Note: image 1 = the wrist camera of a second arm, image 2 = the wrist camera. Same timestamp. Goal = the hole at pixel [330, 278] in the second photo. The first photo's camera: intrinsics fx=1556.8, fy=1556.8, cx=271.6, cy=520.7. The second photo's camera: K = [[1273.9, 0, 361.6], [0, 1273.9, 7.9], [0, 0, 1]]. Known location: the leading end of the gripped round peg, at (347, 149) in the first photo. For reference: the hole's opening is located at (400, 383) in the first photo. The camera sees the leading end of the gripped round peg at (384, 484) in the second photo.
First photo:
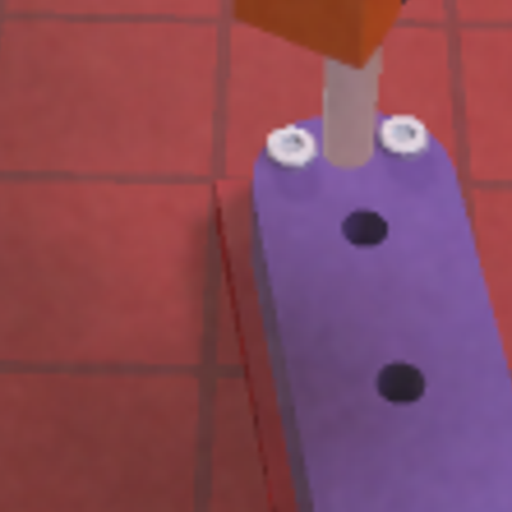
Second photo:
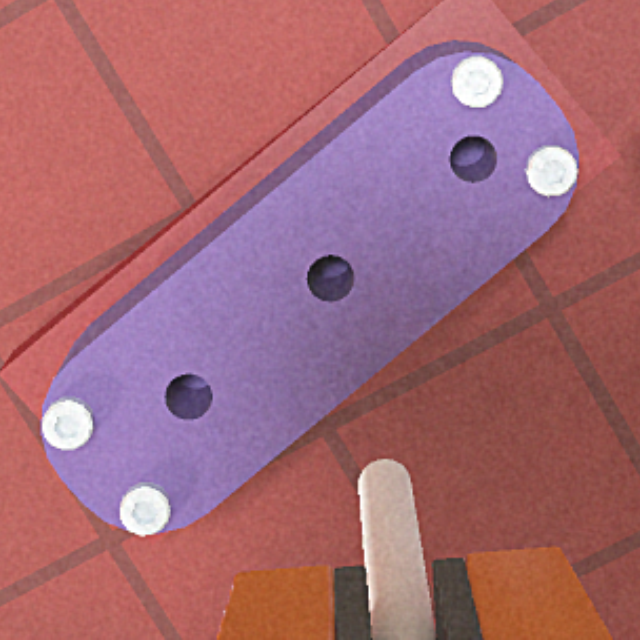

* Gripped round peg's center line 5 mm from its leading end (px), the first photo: (349, 109)
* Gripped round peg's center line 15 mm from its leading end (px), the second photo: (396, 577)
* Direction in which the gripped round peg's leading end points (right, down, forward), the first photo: [0.00, 0.49, 0.87]
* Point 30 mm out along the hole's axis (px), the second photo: (334, 369)
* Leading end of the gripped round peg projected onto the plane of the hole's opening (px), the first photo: (323, 380)

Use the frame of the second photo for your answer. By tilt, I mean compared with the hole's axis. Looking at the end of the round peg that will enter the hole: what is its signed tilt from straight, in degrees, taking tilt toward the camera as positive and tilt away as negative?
2°

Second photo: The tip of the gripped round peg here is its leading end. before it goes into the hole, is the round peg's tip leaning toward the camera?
yes
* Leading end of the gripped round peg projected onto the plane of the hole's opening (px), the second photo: (366, 340)

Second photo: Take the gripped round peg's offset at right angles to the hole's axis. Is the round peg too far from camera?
Yes
